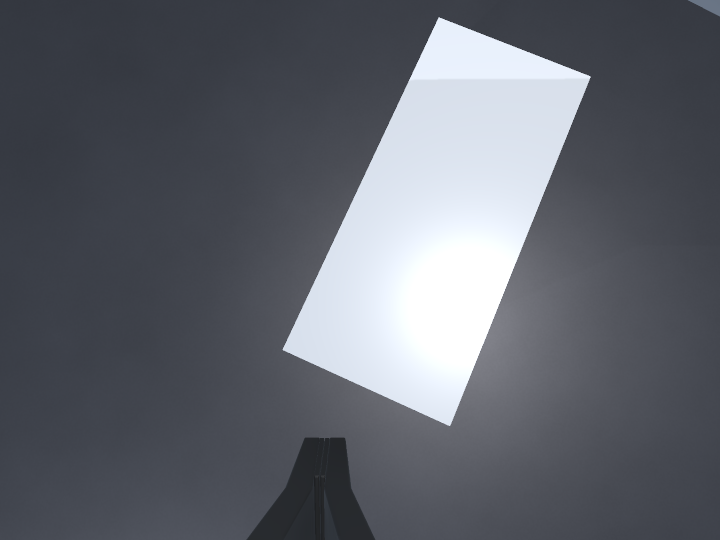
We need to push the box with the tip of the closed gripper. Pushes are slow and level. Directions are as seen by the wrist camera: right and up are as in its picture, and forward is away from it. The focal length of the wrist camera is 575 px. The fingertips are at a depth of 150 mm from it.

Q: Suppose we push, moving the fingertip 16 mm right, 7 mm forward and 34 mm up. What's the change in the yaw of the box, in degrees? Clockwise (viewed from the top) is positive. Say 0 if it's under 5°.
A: 0
